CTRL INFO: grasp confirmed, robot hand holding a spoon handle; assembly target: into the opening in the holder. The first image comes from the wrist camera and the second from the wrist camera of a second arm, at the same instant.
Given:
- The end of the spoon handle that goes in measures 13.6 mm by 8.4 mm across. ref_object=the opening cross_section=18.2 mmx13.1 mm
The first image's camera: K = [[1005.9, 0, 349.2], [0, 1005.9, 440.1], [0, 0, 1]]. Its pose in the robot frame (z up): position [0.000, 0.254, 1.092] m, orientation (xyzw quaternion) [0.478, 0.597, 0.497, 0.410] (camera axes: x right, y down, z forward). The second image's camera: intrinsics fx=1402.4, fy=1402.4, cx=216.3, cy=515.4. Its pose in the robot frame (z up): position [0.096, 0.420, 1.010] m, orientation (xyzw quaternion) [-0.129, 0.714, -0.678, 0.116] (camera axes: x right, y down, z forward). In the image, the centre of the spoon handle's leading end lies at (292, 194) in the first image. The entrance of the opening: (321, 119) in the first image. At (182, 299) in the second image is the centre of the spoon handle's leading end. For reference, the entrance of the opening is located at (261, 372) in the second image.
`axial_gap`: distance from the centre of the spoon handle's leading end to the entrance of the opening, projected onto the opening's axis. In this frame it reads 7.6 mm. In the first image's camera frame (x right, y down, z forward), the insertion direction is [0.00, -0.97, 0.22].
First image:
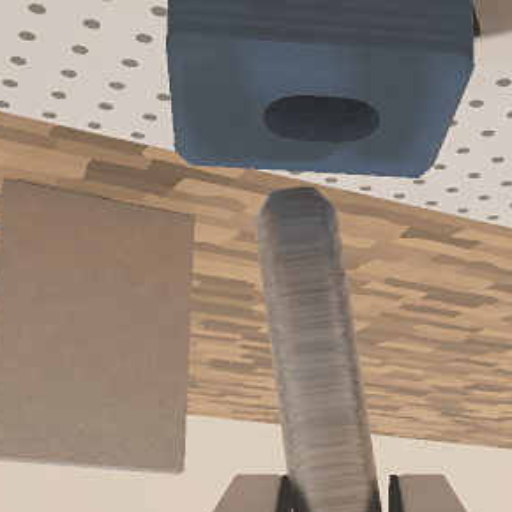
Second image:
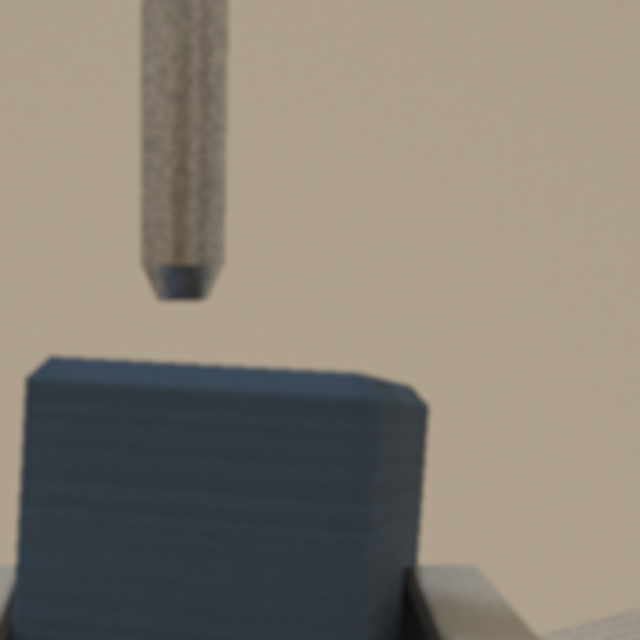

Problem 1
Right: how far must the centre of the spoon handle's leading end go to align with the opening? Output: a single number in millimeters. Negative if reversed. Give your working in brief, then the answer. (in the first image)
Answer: Leading end at (292, 194), opening at (321, 119)
Gap along the axis ≈ 7.6 mm
Pushed straight in, it lands at (293, 151)
Its miss has a component of 27.9 px left
Scale that way ≈ 6.31 px/mm
Offset = 27.9 / 6.31 = 4.4 mm
So: 4.4

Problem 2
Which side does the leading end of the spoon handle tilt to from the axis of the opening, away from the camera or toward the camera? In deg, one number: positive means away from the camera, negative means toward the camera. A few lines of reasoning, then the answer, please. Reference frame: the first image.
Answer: Leading end at (292, 194)
30 mm back along its center line: (317, 372)
If it were straight, that would be at (290, 372)
The difference has a component of 1.2 px away from the camera
At about 1.86 px/mm, that's 1.2 / 1.86 = 0.6 mm
Its back end leans asin(0.6 / 30) = 1° that way, so its leading end points toward the camera
So: -1

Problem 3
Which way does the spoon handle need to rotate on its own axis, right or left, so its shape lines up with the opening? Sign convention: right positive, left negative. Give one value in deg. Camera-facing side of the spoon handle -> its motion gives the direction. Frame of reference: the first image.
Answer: 7

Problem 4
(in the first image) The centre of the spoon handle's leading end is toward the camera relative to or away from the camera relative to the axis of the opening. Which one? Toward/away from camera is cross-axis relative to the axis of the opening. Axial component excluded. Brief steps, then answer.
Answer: The first image: leading end at (292, 194), opening at (321, 119)
The second image: leading end at (182, 299), opening at (261, 372)
Let g be the gap along the axis, d the offset away from the first image's camera, and s the offset to the right in the first image
s ≈ -4.4 mm
In the first image it looks 11.6 mm out along the axis: 0.86 g + 0.51 d + 0.01 s = 11.6
In the second image it looks -9.2 mm across the axis (right is positive): -0.99 d - 0.16 s = -9.2
Solving: g = 7.6 mm, d = 10.0 mm
So: Away
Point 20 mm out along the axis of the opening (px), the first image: (320, 240)
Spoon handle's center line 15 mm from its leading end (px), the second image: (184, 159)
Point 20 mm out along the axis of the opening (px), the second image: (274, 181)
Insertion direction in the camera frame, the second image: [-0.06, 1.00, 0.08]
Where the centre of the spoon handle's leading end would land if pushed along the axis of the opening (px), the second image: (178, 369)
